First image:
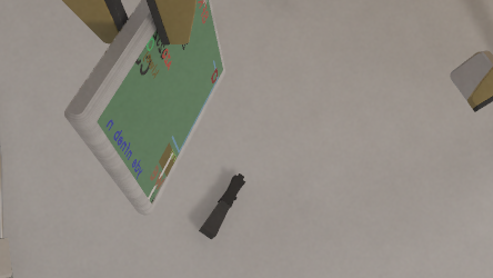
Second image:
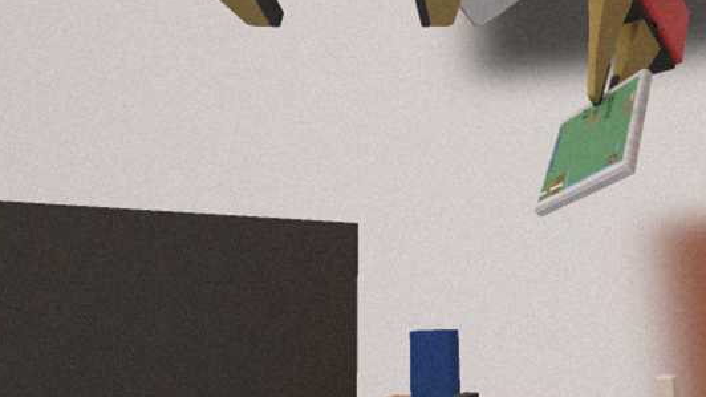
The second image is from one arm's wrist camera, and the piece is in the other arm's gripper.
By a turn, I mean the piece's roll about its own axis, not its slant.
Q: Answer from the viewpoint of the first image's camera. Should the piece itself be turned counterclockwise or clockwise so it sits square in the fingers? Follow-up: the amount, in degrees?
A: 19° counterclockwise

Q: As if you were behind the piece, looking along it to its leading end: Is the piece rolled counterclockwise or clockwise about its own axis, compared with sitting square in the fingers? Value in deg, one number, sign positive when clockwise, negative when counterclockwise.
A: 19

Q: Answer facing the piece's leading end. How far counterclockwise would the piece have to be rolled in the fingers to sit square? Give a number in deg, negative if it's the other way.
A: -19
